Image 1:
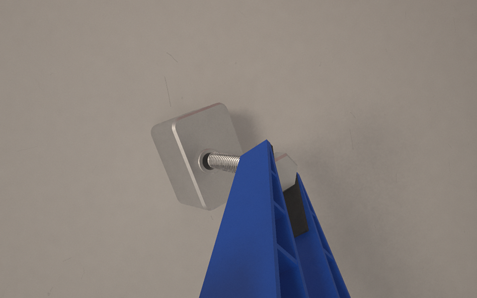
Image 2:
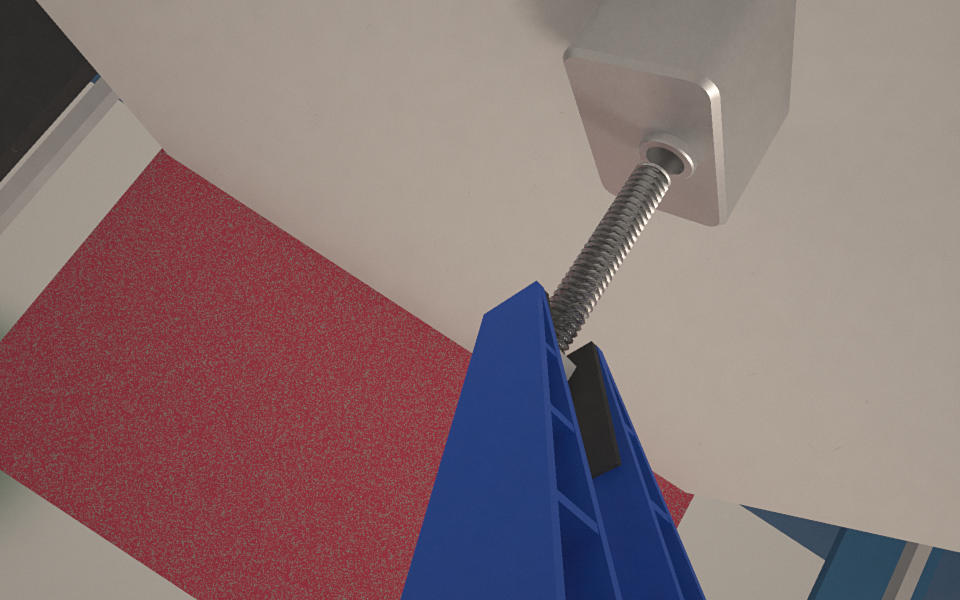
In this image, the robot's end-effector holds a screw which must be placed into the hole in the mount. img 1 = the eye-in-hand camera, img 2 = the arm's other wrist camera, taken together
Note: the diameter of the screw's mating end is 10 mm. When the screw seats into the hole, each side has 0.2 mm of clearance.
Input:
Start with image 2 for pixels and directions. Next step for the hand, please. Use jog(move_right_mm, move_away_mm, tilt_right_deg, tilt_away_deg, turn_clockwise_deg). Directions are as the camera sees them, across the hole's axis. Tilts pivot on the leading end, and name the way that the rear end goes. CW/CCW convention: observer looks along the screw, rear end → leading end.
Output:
jog(0.5, -0.8, 1, 6, 0)
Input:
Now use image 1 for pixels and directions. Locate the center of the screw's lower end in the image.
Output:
(214, 159)
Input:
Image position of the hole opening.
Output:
(210, 161)
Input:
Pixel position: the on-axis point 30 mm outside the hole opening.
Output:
(237, 160)
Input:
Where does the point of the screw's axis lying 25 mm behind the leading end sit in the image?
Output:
(237, 164)
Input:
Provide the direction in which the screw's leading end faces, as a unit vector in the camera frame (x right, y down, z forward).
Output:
[-0.54, -0.07, 0.84]
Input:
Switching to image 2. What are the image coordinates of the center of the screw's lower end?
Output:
(653, 175)
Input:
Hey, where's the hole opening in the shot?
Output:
(664, 160)
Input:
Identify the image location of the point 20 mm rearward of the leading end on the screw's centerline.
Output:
(615, 235)
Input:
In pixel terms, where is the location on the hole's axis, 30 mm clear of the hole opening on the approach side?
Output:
(605, 257)
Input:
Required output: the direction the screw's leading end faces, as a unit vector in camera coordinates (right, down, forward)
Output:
[0.54, -0.78, 0.32]
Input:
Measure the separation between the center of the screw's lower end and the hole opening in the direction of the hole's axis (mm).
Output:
4.6 mm
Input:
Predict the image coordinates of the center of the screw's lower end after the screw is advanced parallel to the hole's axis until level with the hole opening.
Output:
(662, 161)
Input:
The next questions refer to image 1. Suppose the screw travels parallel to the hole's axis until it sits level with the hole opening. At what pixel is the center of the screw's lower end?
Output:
(211, 160)
